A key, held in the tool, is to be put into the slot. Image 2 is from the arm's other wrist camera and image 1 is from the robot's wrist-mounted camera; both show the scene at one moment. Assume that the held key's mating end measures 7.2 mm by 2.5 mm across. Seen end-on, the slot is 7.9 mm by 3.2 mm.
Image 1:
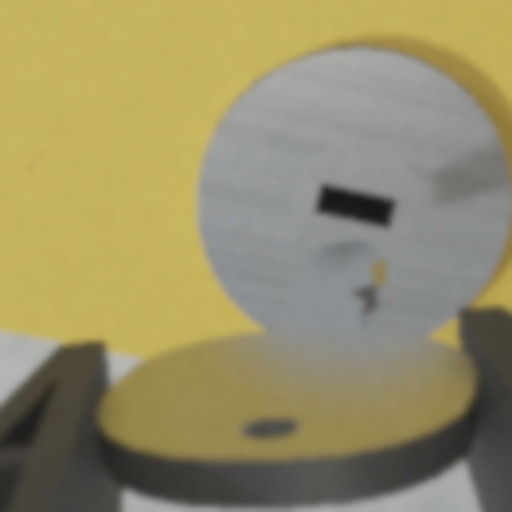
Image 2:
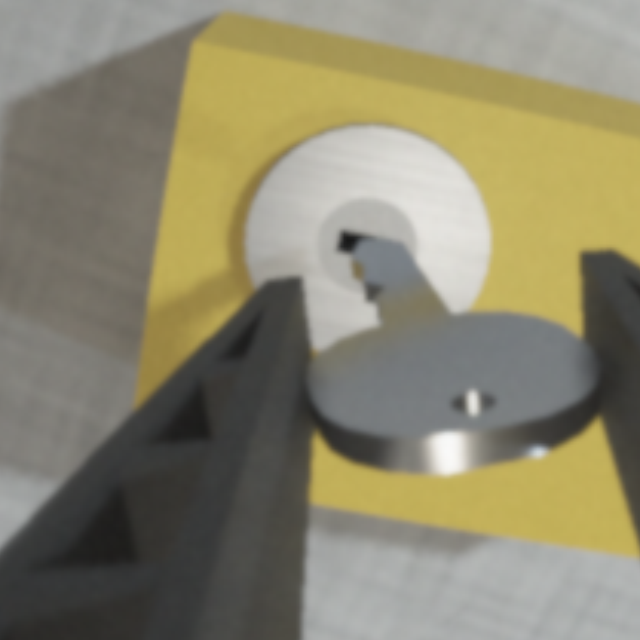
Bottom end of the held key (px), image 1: (356, 253)
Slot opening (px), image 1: (355, 205)
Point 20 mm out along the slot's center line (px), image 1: (373, 261)
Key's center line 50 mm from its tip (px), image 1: (271, 454)
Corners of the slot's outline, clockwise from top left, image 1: (321, 182), (397, 199), (389, 229), (313, 212)
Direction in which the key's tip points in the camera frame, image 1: [0.08, -0.37, 0.93]
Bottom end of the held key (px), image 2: (370, 248)
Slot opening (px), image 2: (367, 246)
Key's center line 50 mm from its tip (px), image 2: (475, 422)
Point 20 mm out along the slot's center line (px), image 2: (364, 299)
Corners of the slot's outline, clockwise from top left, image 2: (340, 228), (399, 241), (394, 263), (335, 251)
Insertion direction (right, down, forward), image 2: [-0.12, -0.38, 0.92]
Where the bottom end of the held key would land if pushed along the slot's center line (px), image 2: (371, 228)
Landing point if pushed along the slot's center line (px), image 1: (349, 229)
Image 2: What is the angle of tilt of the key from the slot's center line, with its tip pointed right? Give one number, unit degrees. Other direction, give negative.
-11
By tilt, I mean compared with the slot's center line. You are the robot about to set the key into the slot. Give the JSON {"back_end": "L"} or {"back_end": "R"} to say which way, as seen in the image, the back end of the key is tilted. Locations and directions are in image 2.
{"back_end": "R"}
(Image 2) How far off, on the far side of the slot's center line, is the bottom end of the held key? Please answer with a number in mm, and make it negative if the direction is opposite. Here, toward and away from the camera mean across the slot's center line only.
-3
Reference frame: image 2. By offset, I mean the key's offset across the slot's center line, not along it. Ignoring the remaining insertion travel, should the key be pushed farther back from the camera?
Yes.
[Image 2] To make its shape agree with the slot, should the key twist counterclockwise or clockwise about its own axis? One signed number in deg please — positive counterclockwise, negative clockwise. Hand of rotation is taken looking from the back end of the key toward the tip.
-17
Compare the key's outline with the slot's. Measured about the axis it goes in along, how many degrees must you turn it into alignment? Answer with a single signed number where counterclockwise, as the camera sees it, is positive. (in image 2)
-17 degrees
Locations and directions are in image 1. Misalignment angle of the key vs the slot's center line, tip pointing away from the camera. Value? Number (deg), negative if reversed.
4
